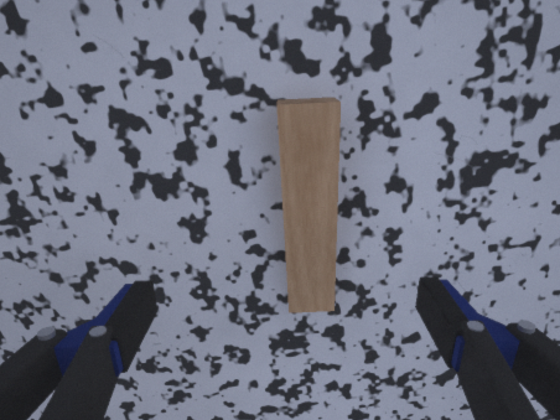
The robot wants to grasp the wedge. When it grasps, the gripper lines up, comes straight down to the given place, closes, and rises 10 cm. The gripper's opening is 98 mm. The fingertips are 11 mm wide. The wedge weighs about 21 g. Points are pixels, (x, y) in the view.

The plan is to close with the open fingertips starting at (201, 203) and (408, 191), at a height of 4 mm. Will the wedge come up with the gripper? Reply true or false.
true
